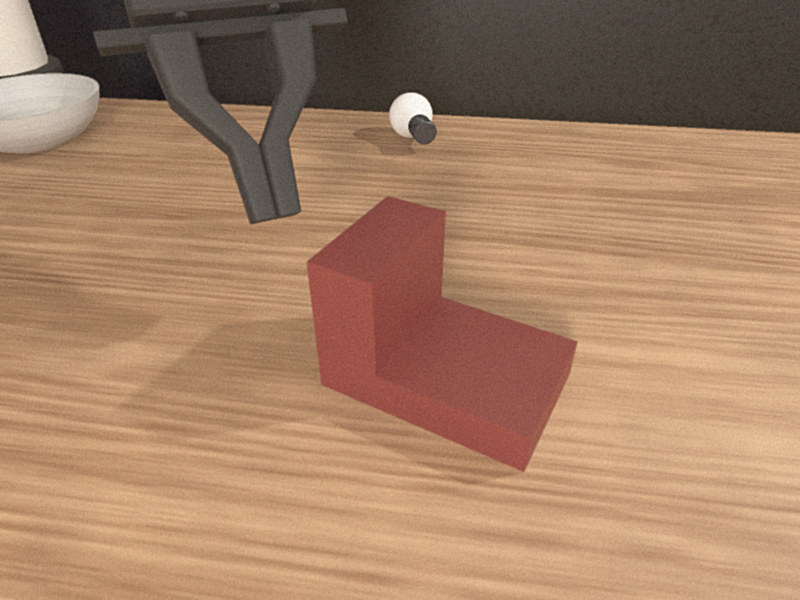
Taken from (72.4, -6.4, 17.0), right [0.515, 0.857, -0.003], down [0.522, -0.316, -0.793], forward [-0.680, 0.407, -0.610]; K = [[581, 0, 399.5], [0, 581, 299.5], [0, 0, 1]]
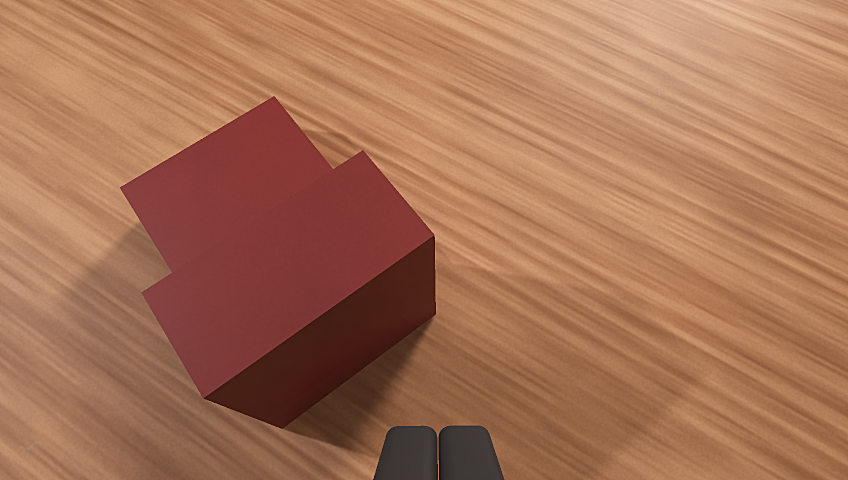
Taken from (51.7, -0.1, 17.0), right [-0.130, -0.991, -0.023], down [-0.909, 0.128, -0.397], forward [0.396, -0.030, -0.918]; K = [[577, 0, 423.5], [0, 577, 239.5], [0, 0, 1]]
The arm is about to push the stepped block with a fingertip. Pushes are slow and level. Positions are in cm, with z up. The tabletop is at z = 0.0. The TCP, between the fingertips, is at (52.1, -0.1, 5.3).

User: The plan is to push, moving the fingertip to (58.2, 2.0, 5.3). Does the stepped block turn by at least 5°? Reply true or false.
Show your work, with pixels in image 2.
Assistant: The push goes from (438, 469) to (312, 196).
In image 2, it goes mostly up.
The center of mass is at (289, 266). Projected to the push's height, it's at (256, 217).
The push's line passes right of the center of mass.
Pushing up, right of the center of mass, turns it counterclockwise.
Answer: true

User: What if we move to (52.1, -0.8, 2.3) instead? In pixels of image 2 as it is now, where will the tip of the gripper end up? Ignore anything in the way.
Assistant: (465, 469)

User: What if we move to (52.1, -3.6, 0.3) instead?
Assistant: (565, 457)

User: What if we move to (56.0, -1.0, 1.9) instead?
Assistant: (452, 314)
